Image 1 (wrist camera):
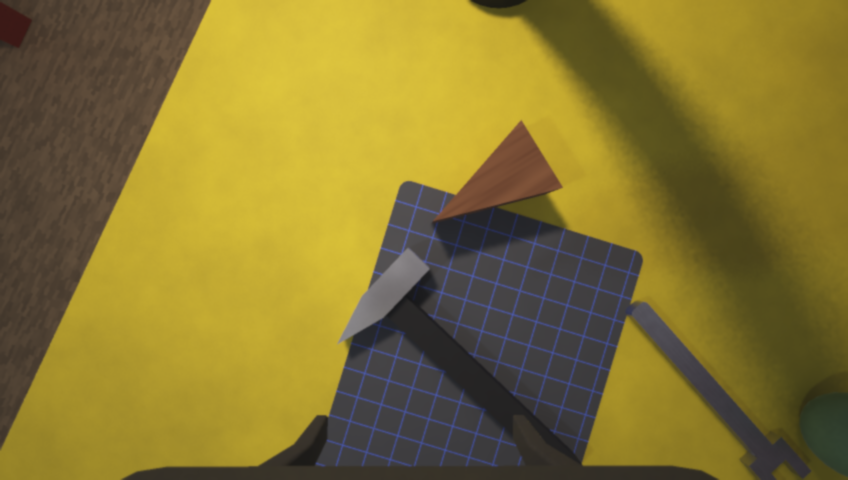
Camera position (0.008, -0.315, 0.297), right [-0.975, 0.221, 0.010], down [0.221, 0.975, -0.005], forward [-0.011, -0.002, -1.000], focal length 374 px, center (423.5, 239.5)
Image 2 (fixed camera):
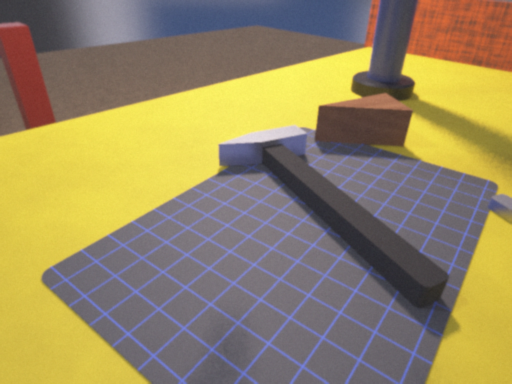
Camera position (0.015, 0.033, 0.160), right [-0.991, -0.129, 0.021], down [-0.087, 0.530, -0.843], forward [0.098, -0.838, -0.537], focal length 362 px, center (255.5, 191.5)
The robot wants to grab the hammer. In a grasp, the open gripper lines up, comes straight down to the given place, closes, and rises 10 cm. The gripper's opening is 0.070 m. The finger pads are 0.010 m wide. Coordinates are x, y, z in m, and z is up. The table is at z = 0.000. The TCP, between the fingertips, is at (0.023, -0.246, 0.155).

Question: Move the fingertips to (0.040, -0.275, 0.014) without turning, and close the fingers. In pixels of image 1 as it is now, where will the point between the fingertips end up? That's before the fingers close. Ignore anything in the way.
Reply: (389, 302)

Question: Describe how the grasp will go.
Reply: It's held firmly, and lifts cleanly.

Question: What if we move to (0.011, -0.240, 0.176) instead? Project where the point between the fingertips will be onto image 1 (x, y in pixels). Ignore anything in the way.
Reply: (461, 469)

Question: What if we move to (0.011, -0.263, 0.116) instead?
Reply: (436, 347)

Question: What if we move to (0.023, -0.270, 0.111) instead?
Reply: (410, 337)
